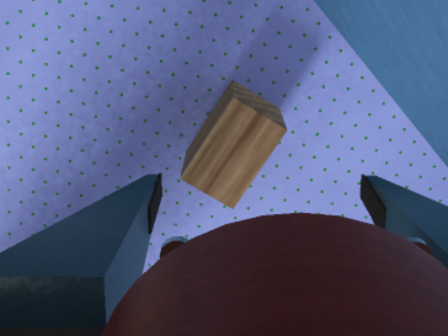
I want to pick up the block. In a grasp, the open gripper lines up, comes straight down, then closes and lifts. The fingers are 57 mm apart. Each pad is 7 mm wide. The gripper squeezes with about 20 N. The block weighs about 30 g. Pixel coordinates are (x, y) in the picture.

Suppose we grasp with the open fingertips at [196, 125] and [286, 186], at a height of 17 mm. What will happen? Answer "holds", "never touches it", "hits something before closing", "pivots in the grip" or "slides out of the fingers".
holds
